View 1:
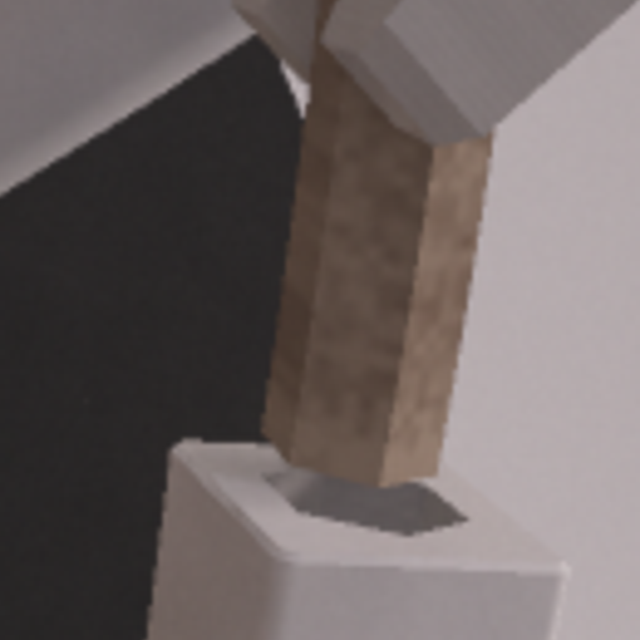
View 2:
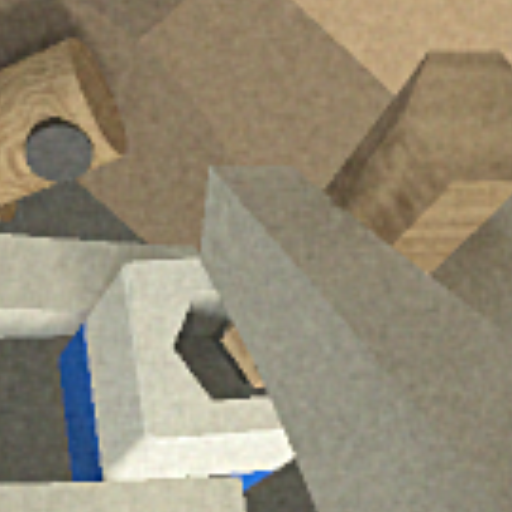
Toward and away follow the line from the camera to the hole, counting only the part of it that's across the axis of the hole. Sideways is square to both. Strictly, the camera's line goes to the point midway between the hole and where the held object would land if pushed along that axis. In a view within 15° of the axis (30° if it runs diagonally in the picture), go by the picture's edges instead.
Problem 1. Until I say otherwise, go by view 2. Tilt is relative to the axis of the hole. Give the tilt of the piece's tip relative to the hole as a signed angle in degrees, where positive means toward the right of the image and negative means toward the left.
+3°
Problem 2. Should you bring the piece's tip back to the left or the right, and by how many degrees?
The left, 3°
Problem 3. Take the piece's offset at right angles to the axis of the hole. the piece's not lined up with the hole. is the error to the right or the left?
to the right
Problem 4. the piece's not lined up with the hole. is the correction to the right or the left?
to the left
